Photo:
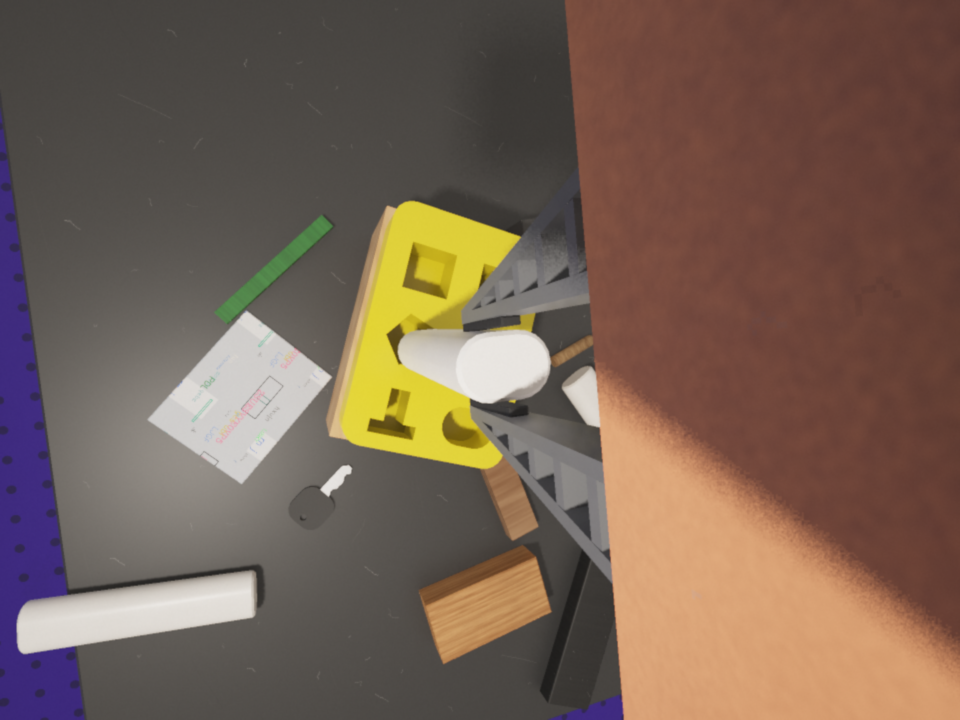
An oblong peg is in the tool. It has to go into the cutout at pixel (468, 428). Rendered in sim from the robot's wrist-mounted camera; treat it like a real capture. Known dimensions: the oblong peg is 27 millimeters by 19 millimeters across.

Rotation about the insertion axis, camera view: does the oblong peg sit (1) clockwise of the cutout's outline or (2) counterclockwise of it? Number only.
2
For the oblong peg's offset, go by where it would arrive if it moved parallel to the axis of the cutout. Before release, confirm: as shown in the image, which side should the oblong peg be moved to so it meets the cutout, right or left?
Right
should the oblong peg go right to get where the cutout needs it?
yes
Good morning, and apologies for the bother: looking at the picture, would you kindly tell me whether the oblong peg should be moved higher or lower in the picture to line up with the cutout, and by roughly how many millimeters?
Lower, by 39 mm
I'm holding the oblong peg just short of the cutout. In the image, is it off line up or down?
up
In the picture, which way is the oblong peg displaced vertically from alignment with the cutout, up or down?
Up
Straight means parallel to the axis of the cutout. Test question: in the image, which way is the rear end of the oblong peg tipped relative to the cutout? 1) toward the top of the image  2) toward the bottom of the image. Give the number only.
2
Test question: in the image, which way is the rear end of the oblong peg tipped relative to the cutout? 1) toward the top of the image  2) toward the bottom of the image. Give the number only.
2
